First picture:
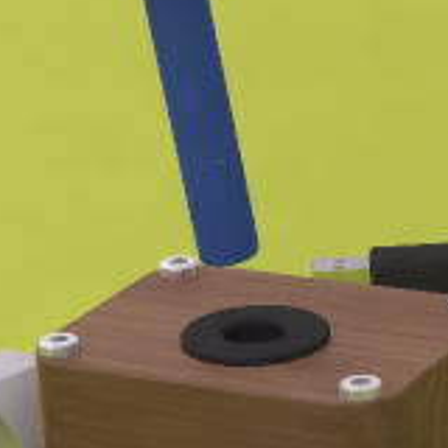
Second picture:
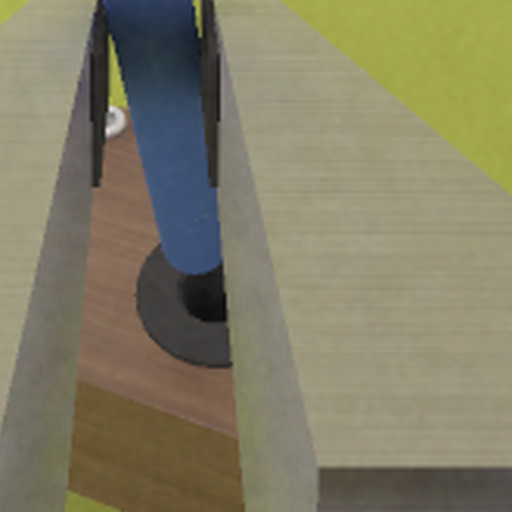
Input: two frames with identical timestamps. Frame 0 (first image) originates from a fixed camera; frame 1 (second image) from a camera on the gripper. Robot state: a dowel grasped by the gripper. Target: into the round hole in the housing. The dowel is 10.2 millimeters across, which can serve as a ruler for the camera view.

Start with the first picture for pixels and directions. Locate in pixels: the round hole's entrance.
[254, 330]
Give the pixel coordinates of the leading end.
[229, 251]
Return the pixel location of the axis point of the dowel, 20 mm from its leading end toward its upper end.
[206, 143]
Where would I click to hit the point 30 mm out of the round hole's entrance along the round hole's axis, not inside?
[243, 157]
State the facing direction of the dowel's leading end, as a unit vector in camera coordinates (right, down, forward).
[0.19, 0.88, 0.43]
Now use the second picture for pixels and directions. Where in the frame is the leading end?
[195, 241]
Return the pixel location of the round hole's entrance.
[215, 290]
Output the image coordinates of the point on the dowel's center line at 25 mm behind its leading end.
[181, 167]
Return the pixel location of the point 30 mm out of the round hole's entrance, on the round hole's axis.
[220, 177]
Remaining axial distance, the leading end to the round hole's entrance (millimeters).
14.0 mm
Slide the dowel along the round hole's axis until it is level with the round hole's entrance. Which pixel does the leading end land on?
[194, 291]
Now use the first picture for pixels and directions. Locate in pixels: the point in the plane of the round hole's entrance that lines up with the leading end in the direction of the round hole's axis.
[234, 330]
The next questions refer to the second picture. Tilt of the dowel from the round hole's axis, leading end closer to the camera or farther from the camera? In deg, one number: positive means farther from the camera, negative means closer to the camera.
10
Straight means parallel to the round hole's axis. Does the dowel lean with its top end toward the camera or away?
toward
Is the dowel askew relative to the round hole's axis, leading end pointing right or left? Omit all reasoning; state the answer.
right
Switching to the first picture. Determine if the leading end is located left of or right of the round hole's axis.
left
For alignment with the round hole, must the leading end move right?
yes
